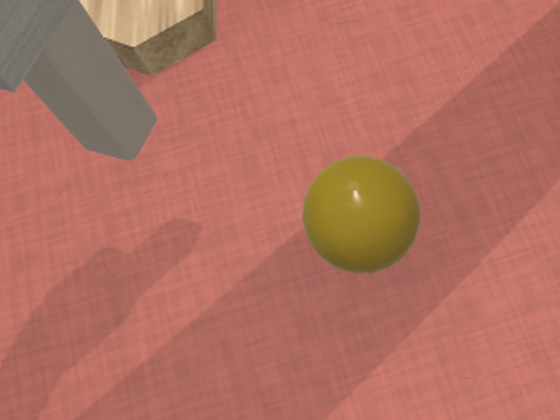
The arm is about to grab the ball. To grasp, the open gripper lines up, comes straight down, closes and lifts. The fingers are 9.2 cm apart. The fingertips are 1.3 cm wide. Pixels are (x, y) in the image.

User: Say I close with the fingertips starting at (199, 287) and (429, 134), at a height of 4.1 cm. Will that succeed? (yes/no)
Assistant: no
